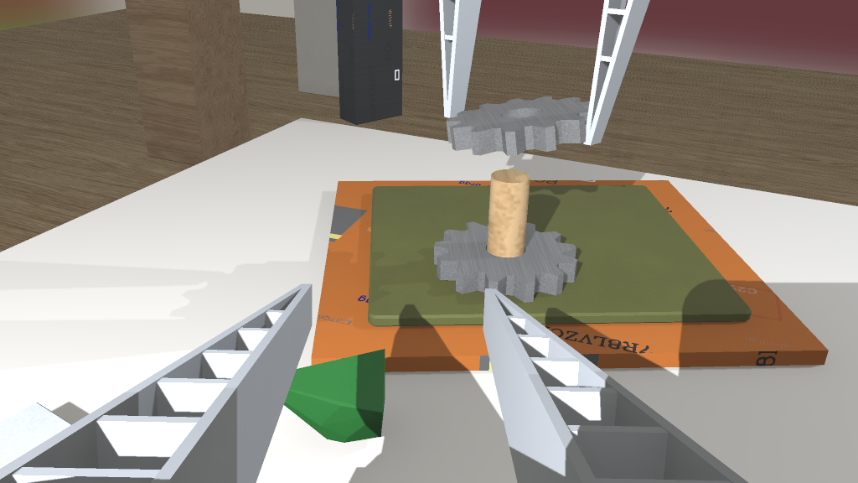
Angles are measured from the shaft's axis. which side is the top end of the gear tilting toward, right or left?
left
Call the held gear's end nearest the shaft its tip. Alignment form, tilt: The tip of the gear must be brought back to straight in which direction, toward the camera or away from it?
The tip must be brought back 3° away from the camera.
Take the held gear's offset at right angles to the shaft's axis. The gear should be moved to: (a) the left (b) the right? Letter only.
a
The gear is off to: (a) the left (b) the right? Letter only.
b
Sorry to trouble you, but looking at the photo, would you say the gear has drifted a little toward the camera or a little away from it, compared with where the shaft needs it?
away
